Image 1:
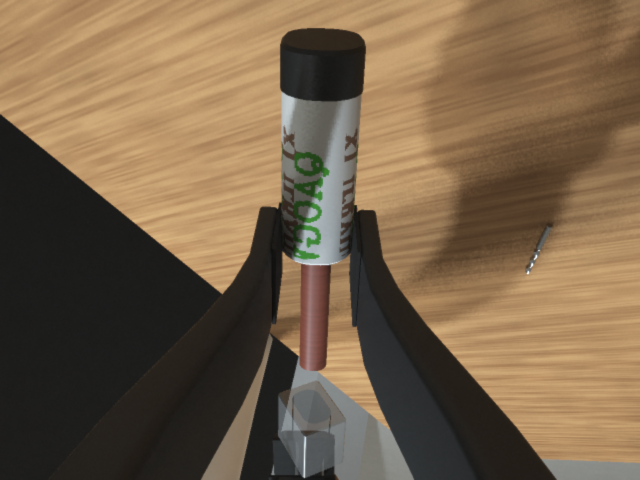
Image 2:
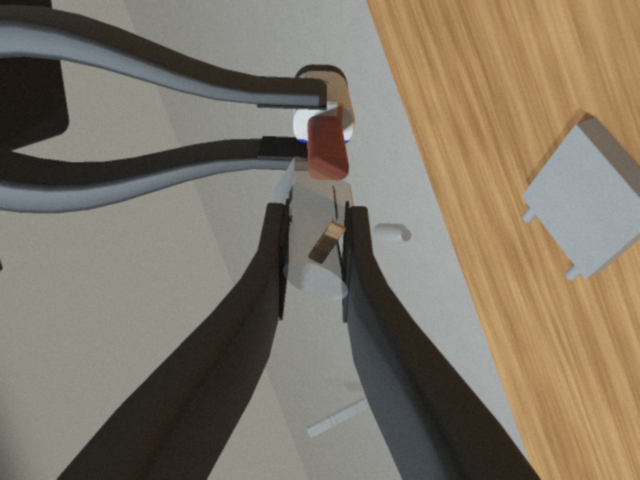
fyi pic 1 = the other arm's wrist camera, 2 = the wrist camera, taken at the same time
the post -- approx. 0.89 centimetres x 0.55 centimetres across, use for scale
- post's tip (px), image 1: (313, 355)
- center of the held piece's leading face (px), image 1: (311, 406)
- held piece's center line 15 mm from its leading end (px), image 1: (309, 455)
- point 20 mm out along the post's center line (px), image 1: (311, 425)
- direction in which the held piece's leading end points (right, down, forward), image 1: [0.03, -0.86, -0.51]
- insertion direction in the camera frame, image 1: [0.03, -0.86, -0.51]
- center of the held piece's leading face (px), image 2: (311, 188)
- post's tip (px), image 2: (328, 168)
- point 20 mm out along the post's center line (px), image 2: (333, 211)
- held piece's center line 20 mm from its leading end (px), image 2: (314, 238)
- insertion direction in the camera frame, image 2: [-0.03, -0.51, 0.86]
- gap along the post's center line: 10 mm
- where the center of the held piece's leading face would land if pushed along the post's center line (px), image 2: (311, 168)
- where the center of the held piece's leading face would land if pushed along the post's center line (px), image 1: (312, 368)
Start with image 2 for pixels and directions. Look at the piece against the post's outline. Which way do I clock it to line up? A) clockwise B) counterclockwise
B
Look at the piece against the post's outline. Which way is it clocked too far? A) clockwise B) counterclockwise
A
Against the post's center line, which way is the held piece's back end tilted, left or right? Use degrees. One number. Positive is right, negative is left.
0
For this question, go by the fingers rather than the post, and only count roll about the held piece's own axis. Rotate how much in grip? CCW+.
+28°
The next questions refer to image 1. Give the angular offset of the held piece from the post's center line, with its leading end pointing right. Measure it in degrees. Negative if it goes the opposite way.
0
